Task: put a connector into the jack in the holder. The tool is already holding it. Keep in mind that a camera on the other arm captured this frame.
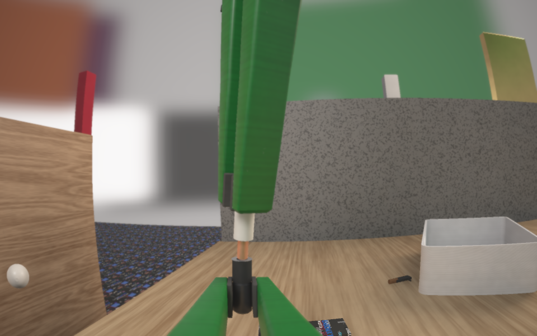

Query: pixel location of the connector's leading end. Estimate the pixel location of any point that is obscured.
[242, 258]
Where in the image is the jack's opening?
[241, 258]
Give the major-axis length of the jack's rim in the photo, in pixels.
11
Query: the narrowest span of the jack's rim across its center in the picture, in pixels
3
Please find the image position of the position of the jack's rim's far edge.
[241, 257]
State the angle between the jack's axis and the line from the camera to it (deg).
76
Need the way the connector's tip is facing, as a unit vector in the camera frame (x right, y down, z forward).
[-0.07, 1.00, 0.04]
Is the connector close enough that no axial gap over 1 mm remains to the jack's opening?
Yes
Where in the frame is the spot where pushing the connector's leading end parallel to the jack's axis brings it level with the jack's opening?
[242, 260]
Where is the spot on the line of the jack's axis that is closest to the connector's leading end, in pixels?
[241, 257]
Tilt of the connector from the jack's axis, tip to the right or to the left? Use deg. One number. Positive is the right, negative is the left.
-3
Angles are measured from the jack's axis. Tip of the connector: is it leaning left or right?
Left.
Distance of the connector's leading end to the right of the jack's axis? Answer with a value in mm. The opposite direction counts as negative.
0.2
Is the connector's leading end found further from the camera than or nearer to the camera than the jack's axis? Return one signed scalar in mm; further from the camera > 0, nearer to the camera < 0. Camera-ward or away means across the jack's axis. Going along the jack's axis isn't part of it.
-3.1
